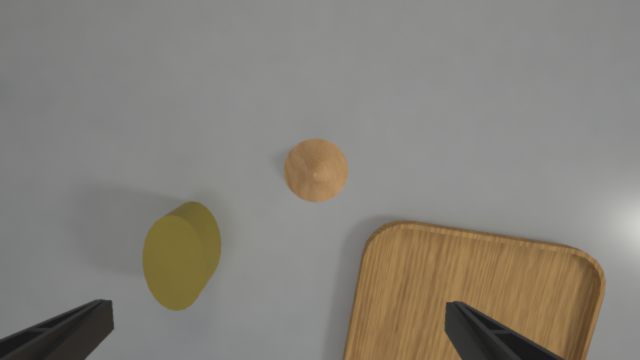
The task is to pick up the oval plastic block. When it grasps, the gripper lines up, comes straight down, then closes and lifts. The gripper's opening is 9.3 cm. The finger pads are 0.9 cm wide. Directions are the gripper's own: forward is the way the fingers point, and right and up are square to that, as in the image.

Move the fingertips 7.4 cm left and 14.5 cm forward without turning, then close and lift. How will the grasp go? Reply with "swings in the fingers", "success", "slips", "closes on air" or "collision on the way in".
slips
